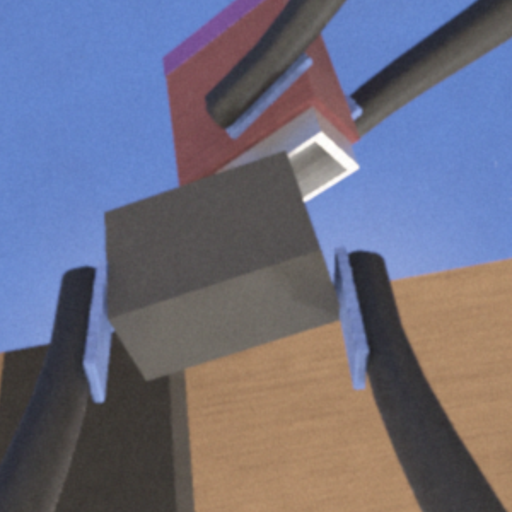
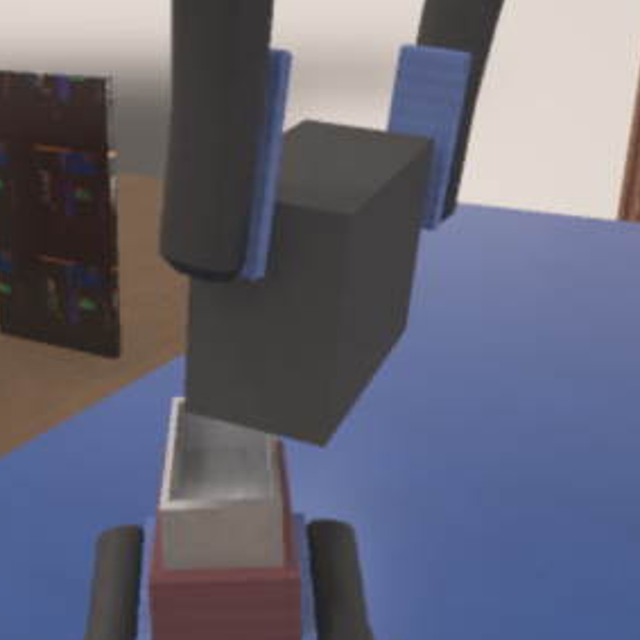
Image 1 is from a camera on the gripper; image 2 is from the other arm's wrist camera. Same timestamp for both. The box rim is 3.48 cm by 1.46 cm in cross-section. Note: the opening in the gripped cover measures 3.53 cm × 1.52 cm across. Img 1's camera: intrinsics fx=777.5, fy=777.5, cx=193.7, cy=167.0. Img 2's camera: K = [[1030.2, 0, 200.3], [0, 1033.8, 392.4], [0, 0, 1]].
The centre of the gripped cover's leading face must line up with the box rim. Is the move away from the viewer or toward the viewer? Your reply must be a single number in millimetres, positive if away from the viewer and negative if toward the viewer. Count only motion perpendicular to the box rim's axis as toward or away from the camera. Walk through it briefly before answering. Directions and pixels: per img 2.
Img 2: leading end at [304, 368], box rim at [221, 445]
Img 1: leading end at [208, 213], box rim at [275, 192]
Let g be the gap along the axis, d the offset away from img 2's camera, and s the offset to the right in img 2
s ≈ 11.6 mm
In img 2 it looks 10.2 mm out along the axis: 0.9 g + 0.43 d - 0.02 s = 10.2
In img 1 it looks -14.7 mm across the axis (right is positive): -0.9 d - 0.45 s = -14.7
Solving: g = 6.6 mm, d = 10.5 mm
=> -10.5

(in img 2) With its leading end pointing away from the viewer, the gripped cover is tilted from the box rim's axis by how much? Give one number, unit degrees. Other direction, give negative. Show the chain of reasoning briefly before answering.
Leading end at [304, 368]
20 mm back along its center line: [318, 232]
If it were straight, that would be at [302, 227]
The difference has a component of 3.5 px toward the viewer
At about 1.83 px/mm, that's 3.5 / 1.83 = 1.9 mm
Its tail end leans asin(1.9 / 20) = 5° that way, so its leading end points away from the viewer
=> 5

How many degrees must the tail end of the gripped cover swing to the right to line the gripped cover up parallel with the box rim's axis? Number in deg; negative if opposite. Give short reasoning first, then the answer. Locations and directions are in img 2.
Leading end at [304, 368]
20 mm back along its center line: [318, 232]
If it were straight, that would be at [302, 227]
The difference has a component of 14.4 px to the right
At about 7.59 px/mm, that's 14.4 / 7.59 = 1.9 mm
Its tail end leans asin(1.9 / 20) = 5° that way, so its leading end points to the left
=> -5

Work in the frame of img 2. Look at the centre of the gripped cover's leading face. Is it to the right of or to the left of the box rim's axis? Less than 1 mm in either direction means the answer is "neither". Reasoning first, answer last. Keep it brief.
Leading end at [304, 368], box rim at [221, 445]
Gap along the axis ≈ 6.5 mm
Pushed straight on, it lands at [304, 411]
Its miss has a component of 84.1 px to the right
Scale that way ≈ 7.23 px/mm
Offset = 84.1 / 7.23 = 11.6 mm
=> Right

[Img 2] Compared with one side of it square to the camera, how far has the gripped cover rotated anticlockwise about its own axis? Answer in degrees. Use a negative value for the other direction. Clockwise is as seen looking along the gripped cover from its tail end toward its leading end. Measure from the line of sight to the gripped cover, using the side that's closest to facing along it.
-17

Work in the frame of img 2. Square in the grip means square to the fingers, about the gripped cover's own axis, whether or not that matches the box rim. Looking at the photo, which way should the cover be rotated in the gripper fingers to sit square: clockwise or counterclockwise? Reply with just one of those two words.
clockwise

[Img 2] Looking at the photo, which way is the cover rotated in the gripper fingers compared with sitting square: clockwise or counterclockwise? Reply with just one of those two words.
counterclockwise

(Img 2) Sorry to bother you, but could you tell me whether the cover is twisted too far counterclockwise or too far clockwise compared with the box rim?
Clockwise

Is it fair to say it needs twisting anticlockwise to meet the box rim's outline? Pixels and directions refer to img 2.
Yes
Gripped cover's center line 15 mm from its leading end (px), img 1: [218, 262]
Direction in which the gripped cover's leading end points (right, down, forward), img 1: [-0.11, -0.60, 0.79]
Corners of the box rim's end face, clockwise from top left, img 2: [173, 397], [270, 393], [282, 505], [159, 509]
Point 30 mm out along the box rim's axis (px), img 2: [211, 223]
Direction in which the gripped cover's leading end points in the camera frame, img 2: [-0.04, 0.88, 0.47]
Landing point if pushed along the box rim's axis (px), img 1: [204, 190]
